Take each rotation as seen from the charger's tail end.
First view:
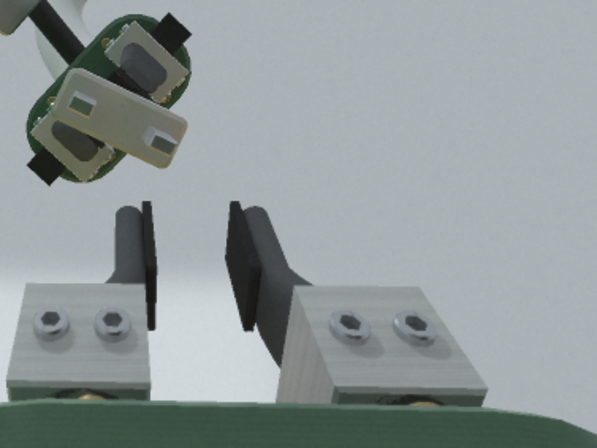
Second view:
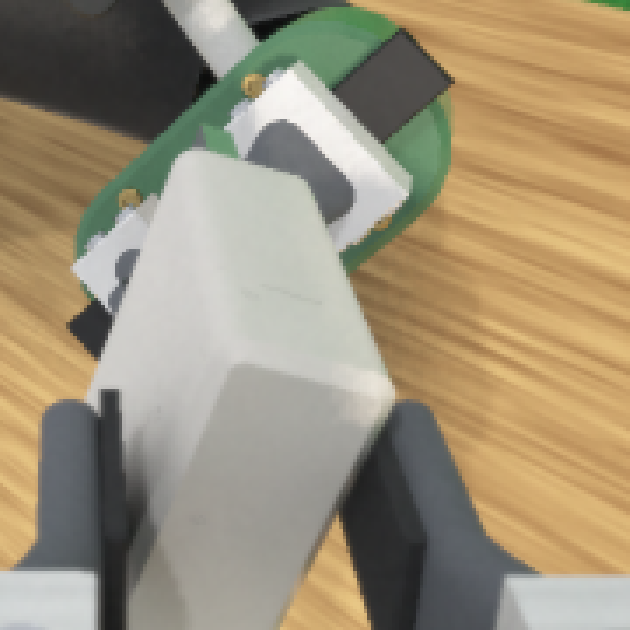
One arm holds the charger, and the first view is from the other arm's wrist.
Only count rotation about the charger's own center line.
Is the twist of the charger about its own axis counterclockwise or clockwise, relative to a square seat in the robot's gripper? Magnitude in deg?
Clockwise, 17.5°

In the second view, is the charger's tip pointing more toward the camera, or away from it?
Away

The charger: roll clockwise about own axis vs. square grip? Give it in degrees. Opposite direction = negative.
17.5
